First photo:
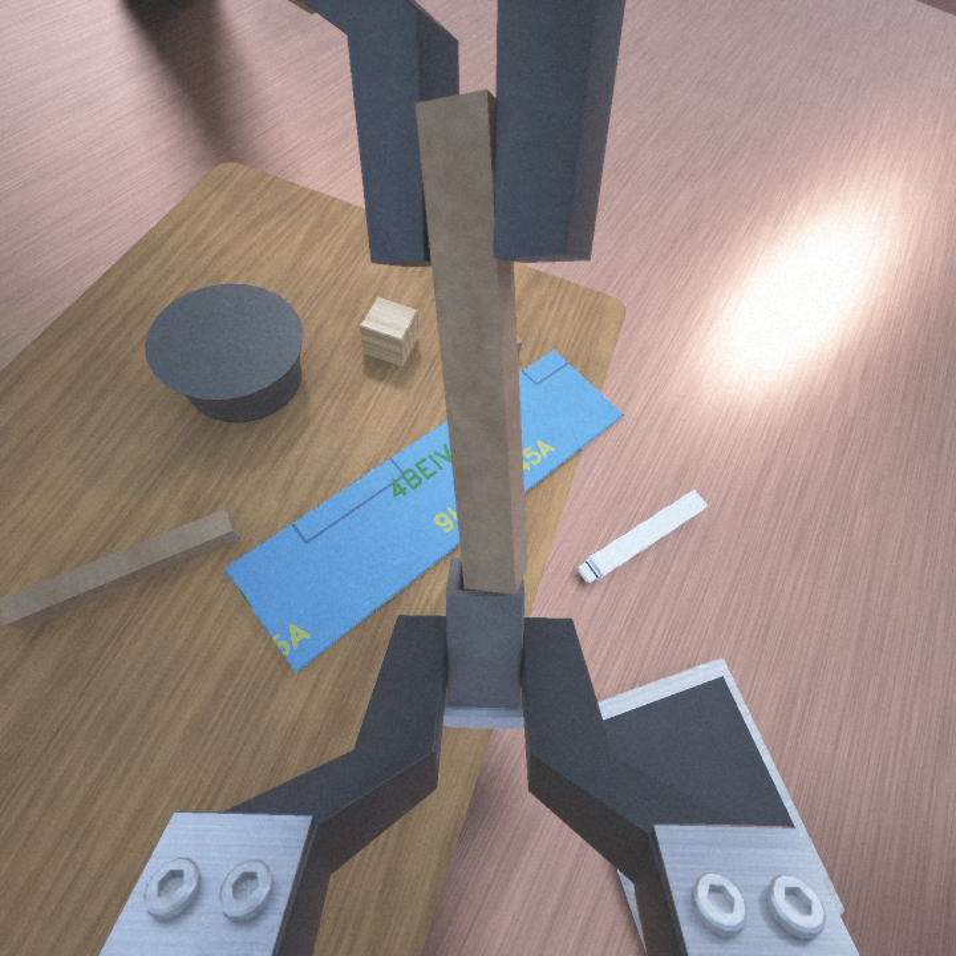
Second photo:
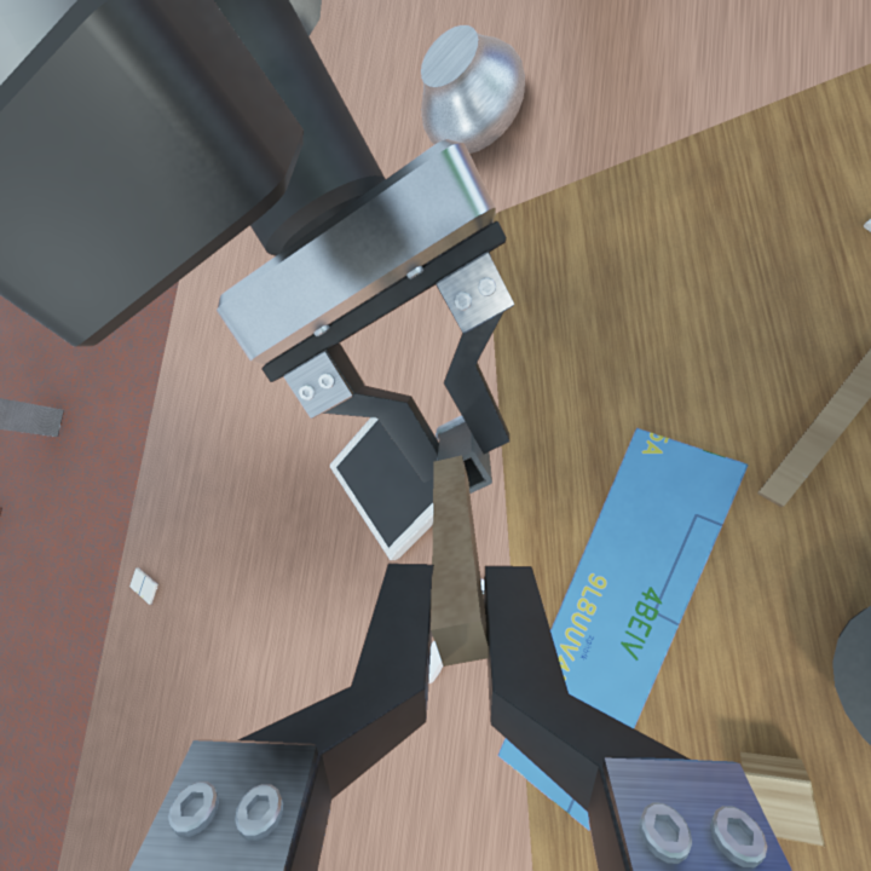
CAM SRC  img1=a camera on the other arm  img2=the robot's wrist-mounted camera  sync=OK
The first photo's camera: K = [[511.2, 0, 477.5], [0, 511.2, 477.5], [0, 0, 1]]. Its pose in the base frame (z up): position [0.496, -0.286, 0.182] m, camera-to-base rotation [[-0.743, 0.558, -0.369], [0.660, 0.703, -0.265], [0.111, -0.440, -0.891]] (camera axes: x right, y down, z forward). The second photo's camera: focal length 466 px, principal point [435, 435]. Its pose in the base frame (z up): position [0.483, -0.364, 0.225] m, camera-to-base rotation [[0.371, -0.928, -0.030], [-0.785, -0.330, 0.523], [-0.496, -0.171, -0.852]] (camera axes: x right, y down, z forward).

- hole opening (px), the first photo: [485, 575]
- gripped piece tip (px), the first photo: [497, 576]
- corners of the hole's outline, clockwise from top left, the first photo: [460, 562], [510, 563], [513, 590], [457, 589]
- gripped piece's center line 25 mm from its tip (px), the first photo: [486, 438]
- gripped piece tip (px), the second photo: [451, 471]
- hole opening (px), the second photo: [464, 476]
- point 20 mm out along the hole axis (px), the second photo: [465, 513]
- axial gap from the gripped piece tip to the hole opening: 2.7 mm
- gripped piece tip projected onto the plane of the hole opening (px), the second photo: [451, 466]
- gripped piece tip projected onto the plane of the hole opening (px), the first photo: [496, 590]
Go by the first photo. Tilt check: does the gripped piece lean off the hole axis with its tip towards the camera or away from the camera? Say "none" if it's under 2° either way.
away
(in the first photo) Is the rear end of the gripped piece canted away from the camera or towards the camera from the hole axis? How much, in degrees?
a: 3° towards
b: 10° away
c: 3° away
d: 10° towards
a
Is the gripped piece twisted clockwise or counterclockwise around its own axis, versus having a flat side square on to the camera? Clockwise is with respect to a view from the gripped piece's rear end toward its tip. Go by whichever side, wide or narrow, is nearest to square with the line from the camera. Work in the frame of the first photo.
clockwise
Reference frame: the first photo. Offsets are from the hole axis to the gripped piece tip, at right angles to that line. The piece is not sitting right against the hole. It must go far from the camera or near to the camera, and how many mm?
Far from the camera, by 5.1 mm.
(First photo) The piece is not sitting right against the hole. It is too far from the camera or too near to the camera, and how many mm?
Too near to the camera, by 5.1 mm.
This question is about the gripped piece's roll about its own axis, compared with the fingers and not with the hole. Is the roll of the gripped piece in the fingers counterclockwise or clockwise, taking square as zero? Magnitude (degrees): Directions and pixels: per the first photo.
13° counterclockwise
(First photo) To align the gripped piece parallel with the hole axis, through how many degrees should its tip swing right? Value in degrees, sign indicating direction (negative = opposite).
-5
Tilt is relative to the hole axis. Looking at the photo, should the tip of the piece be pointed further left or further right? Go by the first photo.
It should be pointed further left.
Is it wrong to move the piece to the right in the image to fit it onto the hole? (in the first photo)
Yes
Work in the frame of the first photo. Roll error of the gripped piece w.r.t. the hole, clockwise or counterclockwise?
clockwise
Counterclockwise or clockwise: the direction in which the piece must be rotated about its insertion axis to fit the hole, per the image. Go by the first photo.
counterclockwise
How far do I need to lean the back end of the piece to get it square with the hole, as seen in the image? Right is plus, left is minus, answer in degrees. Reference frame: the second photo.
-3°
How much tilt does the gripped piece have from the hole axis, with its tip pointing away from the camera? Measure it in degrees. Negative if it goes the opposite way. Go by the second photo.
5
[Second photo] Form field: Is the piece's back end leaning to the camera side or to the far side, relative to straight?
The back end leans 5° to the camera side.
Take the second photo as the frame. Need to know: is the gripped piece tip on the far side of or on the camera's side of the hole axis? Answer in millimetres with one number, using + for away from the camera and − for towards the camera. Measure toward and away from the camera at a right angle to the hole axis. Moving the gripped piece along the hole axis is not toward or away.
-3.4
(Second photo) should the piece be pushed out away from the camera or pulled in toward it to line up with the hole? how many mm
pushed out away from the camera, 3.4 mm
